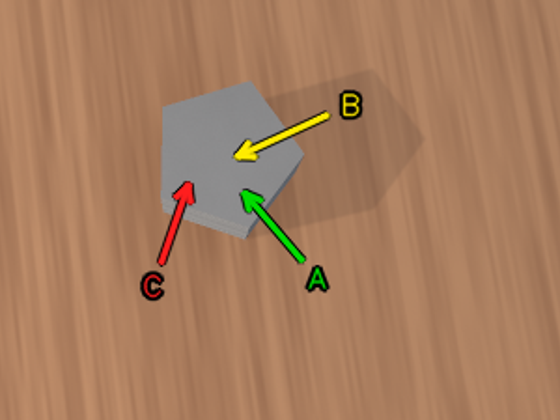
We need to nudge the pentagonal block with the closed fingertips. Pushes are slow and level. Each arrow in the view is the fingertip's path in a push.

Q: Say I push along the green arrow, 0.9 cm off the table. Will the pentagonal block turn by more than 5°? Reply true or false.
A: false
